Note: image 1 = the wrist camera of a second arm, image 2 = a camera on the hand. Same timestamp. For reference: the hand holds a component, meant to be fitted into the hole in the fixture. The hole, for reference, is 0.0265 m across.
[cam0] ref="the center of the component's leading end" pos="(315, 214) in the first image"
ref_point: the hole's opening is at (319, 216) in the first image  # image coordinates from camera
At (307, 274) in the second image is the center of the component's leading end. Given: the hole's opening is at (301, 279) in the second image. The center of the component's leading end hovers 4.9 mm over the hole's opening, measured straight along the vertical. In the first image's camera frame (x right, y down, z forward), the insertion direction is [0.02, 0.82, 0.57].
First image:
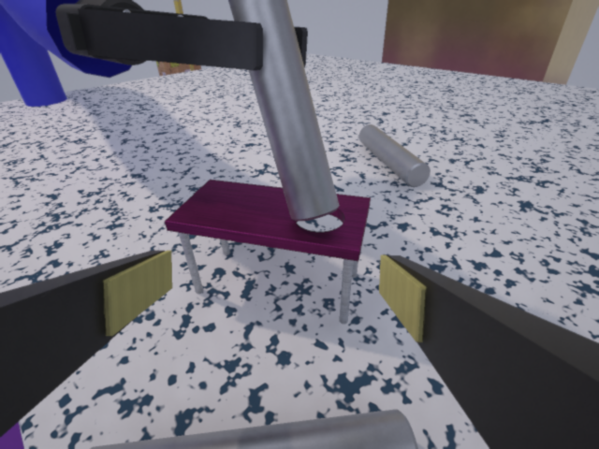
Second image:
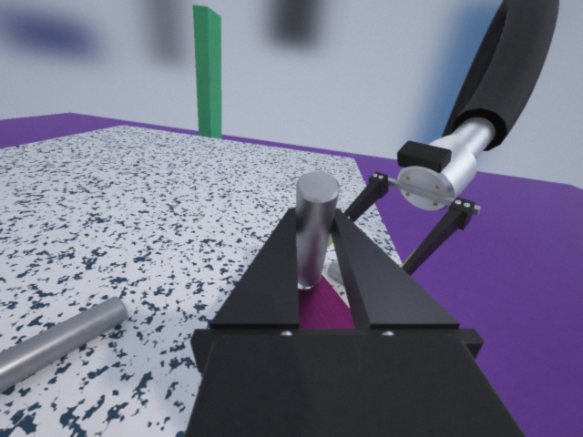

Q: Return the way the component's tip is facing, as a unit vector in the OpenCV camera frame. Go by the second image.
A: [0.00, 0.61, 0.79]
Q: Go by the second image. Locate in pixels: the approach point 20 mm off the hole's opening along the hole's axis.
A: (304, 262)
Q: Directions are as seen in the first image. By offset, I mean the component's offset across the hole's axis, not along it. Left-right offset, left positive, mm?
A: 2.1 mm
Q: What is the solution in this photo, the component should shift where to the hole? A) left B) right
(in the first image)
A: B
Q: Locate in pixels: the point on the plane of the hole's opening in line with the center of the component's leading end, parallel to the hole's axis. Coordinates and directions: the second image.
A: (307, 278)
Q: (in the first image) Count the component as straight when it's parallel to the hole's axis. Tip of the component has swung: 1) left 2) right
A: 2
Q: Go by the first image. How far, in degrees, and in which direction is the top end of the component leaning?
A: 15° to the left
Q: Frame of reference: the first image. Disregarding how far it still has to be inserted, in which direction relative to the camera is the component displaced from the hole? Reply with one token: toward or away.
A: toward
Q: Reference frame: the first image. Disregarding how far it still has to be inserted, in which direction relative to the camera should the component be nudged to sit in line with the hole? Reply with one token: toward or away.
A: away
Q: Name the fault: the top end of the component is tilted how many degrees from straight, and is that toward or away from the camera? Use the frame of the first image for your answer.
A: 21 degrees away from the camera
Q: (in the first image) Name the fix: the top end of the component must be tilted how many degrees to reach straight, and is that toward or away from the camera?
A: 21 degrees toward the camera
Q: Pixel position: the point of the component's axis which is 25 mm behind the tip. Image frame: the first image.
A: (302, 166)
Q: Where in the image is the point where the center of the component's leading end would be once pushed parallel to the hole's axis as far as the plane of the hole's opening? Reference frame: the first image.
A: (315, 221)
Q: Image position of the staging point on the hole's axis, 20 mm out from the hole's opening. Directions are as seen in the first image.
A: (320, 183)
